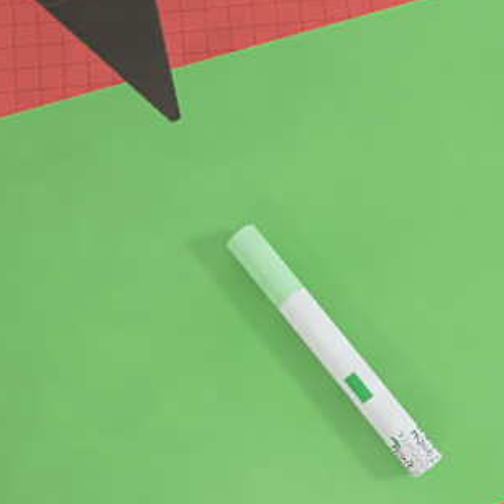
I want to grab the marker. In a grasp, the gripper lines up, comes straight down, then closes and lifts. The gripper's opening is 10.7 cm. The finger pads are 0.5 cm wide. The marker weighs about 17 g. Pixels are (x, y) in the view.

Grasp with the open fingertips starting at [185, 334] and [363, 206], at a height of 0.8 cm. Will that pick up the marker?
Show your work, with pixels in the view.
Way in: clear.
The fingers overlap it by 0.8 cm from their tips.
Width at the pads: 1.5 cm
Once gripped, the pads press on it head-on.
Weight: about 17 g
Center of mass: [330, 347], 4.6 cm horizontally from the middle of where it's gripped
The pads can hold that.
Answer: Yes.
